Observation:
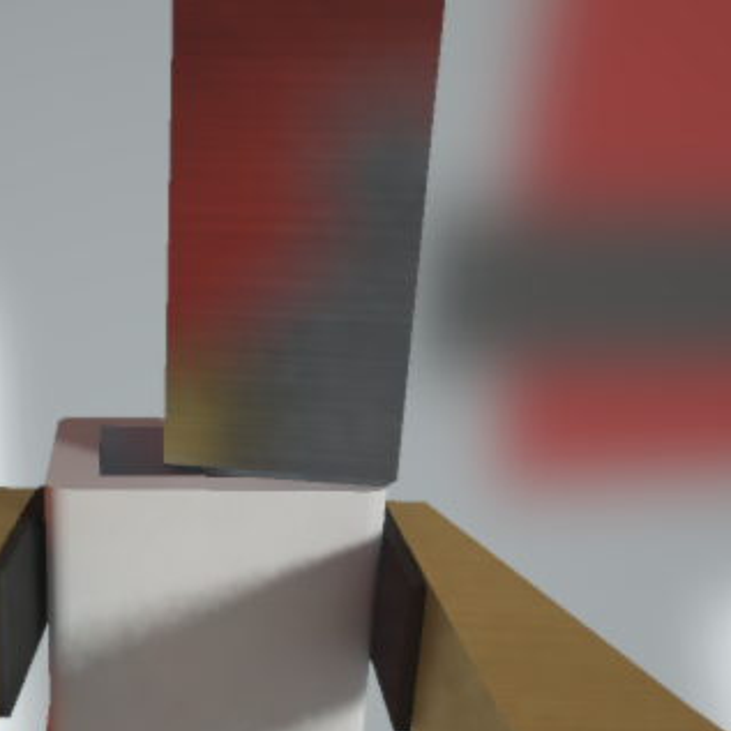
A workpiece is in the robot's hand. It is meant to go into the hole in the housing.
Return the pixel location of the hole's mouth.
(205, 449)

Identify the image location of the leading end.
(288, 455)

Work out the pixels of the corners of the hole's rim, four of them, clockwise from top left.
(100, 425), (292, 428), (330, 477), (98, 475)

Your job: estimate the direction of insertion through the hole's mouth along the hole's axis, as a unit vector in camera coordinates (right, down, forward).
[-0.03, 0.94, 0.35]

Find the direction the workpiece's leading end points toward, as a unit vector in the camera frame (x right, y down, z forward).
[-0.03, 0.94, 0.35]

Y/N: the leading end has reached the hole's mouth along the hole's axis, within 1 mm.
Yes

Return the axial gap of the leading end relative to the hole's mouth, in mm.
0.1

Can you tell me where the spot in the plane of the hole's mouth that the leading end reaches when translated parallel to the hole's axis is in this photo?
(288, 456)

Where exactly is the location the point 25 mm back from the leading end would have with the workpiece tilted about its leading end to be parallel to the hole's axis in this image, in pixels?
(300, 253)

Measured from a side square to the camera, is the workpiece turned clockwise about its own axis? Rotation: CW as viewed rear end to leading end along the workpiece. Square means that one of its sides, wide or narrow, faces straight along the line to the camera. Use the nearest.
Yes

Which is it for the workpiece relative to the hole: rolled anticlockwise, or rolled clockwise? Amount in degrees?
14° clockwise

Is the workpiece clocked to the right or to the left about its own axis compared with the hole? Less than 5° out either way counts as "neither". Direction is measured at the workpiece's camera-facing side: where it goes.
Left

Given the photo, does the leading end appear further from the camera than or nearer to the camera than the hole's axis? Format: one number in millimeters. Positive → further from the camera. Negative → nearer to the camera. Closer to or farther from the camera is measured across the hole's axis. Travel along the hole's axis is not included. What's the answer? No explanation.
-1.8

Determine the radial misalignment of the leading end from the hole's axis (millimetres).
11.0
